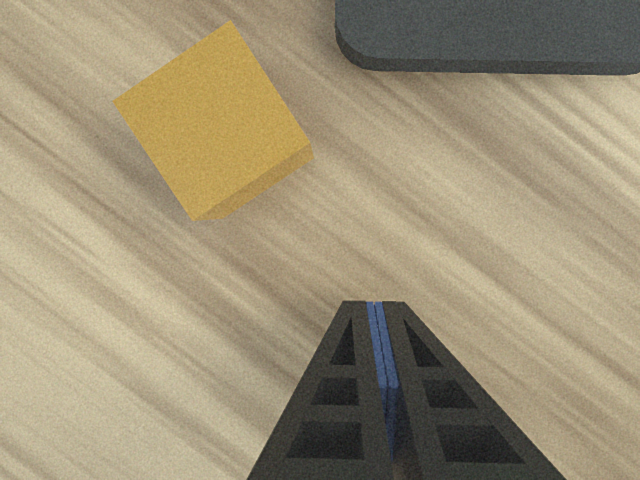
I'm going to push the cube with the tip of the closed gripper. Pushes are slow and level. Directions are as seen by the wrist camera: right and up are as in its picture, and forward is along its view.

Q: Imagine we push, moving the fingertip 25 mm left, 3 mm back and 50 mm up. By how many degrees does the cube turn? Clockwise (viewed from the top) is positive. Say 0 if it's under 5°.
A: -44
